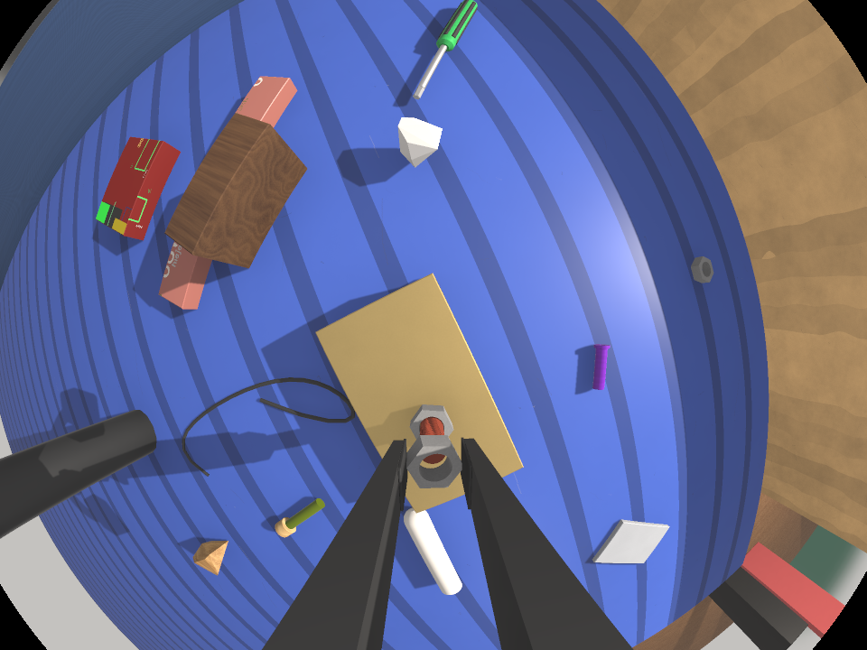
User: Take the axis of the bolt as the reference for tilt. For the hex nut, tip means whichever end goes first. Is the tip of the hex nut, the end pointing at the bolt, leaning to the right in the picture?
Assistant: No

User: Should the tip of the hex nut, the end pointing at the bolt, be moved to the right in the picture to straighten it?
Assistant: Yes

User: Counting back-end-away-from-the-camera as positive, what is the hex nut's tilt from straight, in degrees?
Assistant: 4 degrees
